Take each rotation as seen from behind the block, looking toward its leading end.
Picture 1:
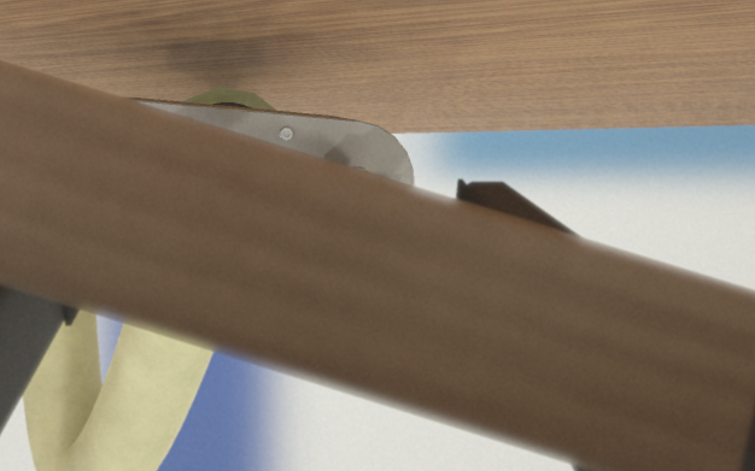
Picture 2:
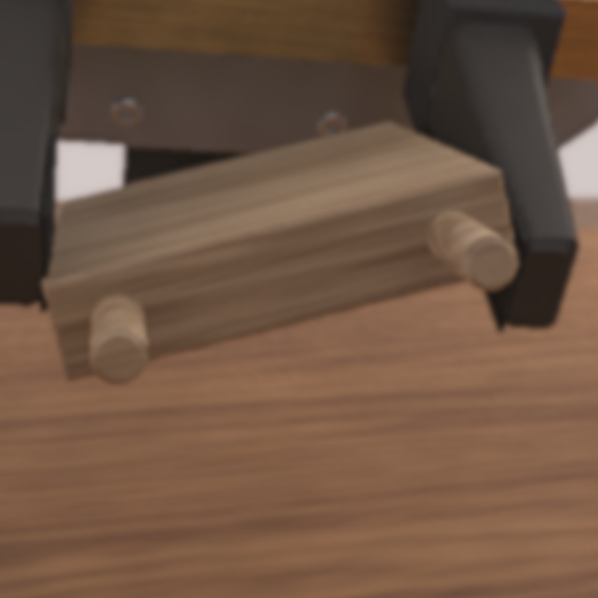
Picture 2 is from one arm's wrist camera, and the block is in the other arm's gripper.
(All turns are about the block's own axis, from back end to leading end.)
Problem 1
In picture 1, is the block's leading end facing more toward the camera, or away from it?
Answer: Away
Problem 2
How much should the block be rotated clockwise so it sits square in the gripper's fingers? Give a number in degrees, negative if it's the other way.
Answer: -17
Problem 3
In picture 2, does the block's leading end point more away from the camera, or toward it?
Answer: Toward
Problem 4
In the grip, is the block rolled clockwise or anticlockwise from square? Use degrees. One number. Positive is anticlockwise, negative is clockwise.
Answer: -17
